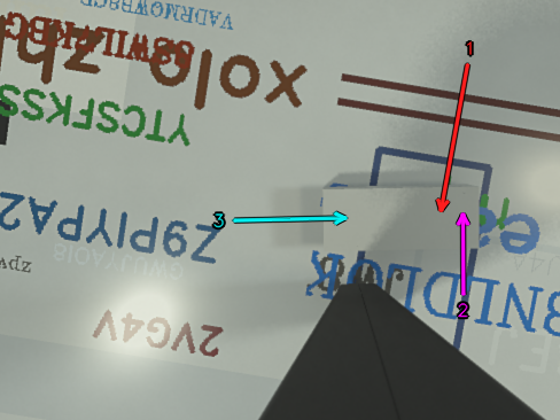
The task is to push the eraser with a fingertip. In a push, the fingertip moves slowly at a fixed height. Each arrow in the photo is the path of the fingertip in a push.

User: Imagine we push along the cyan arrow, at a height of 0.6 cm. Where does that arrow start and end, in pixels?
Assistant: From (234, 220) to (344, 217)

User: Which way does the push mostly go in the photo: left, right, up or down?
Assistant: right

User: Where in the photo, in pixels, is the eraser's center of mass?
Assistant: (398, 216)

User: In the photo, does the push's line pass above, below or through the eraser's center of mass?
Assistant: Through it

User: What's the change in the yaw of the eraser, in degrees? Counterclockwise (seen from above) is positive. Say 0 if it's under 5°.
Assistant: 0
